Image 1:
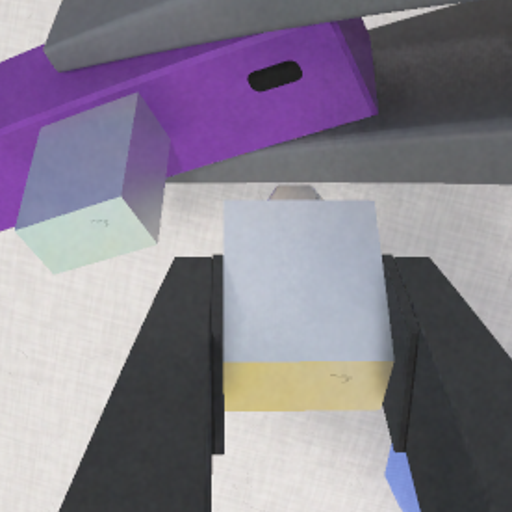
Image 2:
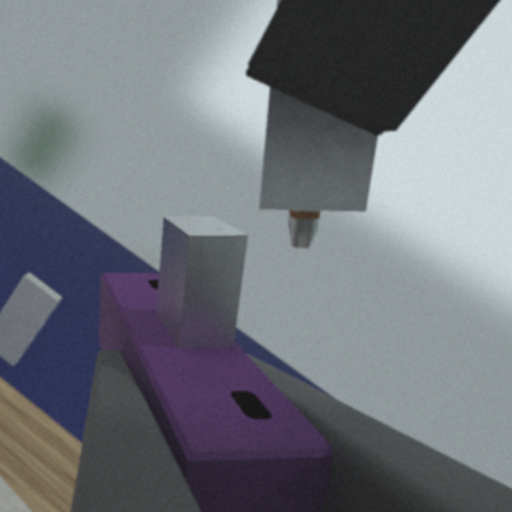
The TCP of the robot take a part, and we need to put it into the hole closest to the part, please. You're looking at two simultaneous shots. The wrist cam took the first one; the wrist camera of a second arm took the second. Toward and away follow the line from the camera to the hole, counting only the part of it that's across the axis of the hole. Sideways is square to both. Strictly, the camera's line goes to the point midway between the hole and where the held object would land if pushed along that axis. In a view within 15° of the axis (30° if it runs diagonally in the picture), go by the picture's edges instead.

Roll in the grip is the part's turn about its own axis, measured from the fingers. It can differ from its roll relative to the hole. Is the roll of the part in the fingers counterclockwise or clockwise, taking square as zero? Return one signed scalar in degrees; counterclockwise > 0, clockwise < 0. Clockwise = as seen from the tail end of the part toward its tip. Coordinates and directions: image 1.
0

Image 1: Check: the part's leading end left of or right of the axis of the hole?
Right

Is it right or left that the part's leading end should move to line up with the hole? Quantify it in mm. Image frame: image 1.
3 mm left

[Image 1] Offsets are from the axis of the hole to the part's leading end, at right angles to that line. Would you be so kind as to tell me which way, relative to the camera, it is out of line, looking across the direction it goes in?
Toward the camera

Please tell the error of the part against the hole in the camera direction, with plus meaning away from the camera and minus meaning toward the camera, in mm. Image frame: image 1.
-3 mm

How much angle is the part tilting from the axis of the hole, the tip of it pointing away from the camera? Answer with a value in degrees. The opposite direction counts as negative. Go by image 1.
-3

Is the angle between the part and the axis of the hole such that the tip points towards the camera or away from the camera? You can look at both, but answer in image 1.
Towards

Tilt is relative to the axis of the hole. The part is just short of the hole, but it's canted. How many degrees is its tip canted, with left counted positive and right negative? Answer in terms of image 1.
+3°

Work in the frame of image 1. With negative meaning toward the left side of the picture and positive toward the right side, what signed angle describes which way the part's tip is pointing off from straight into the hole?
-3°

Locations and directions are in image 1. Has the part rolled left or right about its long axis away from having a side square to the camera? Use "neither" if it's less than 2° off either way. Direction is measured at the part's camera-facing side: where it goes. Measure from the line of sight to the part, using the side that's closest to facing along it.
Right

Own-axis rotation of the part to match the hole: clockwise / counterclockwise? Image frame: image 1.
Counterclockwise

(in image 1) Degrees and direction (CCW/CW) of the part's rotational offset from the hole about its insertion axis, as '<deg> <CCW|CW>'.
25 CW
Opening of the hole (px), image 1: (274, 76)
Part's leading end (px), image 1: (294, 190)
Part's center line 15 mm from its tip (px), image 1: (300, 283)
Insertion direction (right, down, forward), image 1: [0.04, -0.80, 0.60]
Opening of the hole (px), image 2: (250, 404)
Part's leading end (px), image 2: (300, 243)
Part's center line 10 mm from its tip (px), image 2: (308, 168)
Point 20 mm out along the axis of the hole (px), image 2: (268, 286)
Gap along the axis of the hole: 28 mm
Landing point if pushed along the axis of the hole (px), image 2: (271, 417)
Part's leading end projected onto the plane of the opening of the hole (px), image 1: (292, 61)
